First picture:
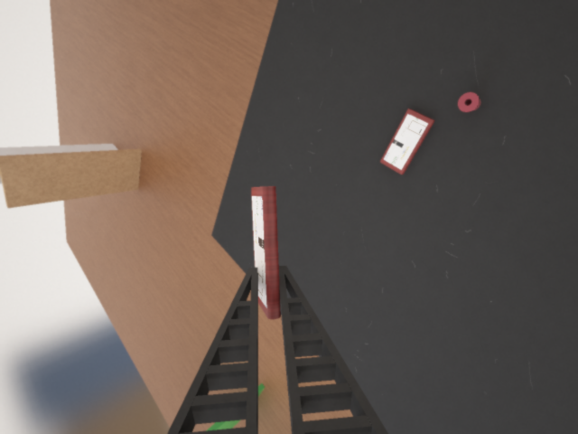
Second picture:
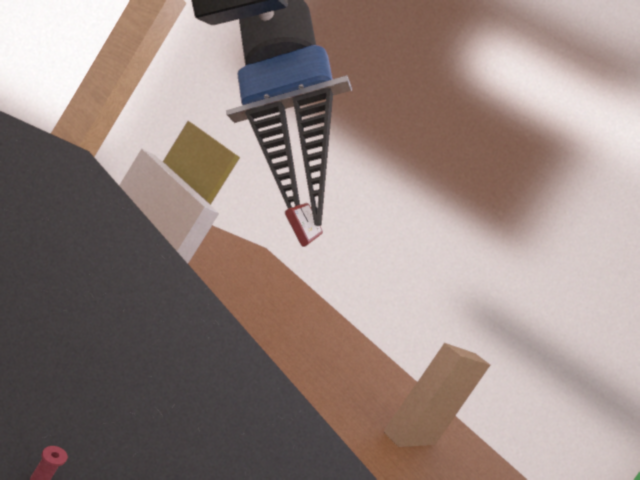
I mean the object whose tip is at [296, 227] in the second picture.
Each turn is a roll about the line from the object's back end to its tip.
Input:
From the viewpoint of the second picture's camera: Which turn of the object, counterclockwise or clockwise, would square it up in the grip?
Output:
clockwise
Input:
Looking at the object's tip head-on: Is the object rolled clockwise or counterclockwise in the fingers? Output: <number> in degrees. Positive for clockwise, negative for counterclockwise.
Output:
-14
